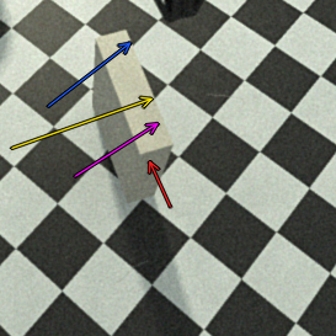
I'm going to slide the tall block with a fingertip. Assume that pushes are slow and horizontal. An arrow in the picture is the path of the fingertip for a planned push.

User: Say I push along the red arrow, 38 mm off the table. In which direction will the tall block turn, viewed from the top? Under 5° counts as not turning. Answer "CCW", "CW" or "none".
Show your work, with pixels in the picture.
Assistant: The push goes from [170, 206] to [149, 162].
In the picture, it goes mostly up.
The center of mass is at [126, 122]. Projected to the push's height, it's at [128, 114].
The push's line passes through the center of mass.
Pushing up, through the center of mass, slides it with almost no turn.
Answer: none
